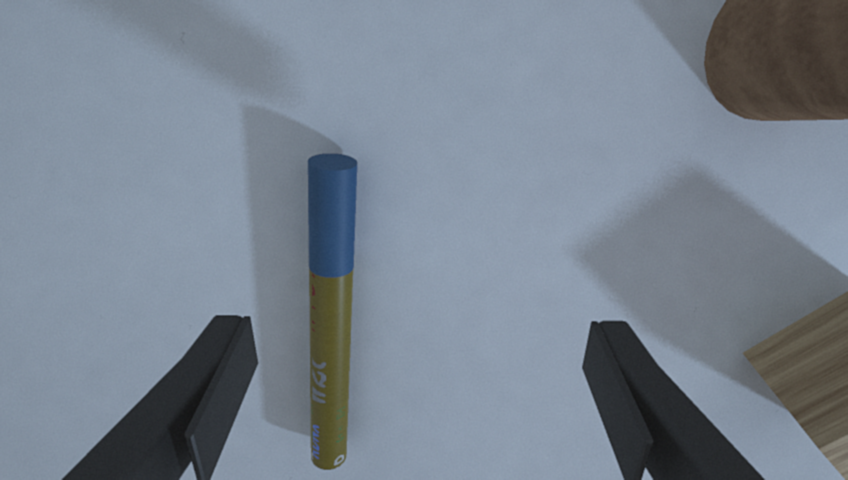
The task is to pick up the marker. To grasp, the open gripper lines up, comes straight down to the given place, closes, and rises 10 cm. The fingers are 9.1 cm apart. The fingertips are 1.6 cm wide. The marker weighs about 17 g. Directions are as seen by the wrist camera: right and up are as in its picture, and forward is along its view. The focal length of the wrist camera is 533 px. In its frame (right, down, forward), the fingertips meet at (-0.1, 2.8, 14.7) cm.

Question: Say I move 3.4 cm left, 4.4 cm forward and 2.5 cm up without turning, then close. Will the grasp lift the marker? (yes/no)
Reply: yes

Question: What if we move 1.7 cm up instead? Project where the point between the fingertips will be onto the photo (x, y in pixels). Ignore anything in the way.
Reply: (420, 280)

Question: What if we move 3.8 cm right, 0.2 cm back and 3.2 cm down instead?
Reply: (559, 460)

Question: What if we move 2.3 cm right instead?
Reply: (506, 342)

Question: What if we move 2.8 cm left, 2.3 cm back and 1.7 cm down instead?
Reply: (299, 434)

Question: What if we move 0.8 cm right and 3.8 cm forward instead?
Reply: (443, 320)

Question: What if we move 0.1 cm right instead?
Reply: (423, 342)

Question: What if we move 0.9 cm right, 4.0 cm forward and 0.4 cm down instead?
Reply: (445, 332)
